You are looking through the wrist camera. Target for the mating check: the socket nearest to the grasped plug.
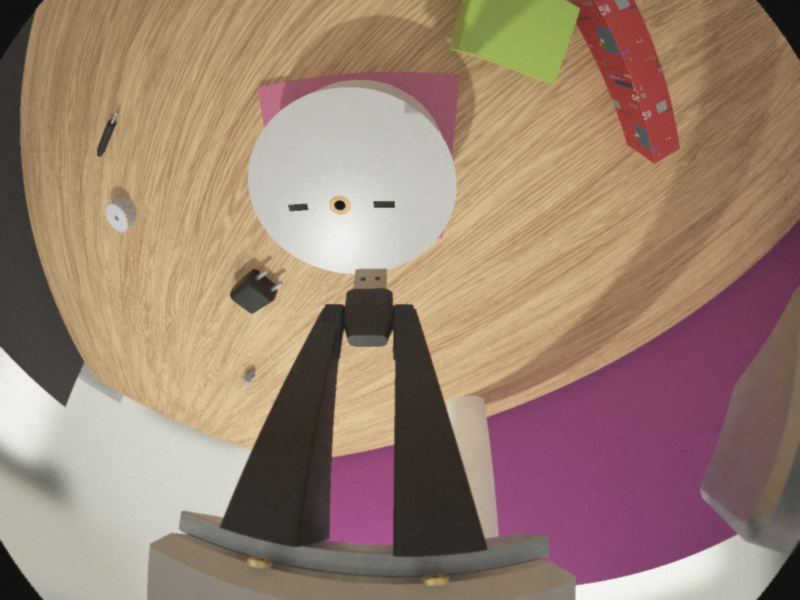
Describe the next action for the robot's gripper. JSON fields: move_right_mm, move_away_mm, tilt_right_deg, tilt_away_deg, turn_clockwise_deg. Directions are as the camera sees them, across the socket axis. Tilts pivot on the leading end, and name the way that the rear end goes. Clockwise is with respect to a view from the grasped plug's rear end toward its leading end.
{"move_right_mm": 2.6, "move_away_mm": 4.5, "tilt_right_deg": -2, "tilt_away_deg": -2, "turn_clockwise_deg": 0}

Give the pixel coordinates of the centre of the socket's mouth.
(384, 204)

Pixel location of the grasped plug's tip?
(371, 272)

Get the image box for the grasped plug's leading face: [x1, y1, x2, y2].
[355, 267, 387, 276]

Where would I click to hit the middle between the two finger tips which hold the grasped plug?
(369, 309)

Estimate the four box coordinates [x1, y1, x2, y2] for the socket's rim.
[373, 200, 395, 208]

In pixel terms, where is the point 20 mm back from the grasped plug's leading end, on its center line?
(368, 314)

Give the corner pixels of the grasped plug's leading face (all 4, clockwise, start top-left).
(355, 268), (386, 267), (387, 276), (356, 276)

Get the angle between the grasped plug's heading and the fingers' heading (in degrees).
3

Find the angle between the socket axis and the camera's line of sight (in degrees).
29

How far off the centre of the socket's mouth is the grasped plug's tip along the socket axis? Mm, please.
62 mm

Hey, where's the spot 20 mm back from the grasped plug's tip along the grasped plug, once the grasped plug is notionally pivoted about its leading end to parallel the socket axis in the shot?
(367, 312)

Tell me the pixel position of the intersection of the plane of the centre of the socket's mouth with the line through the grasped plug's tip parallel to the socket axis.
(380, 197)

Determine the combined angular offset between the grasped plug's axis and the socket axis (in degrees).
3
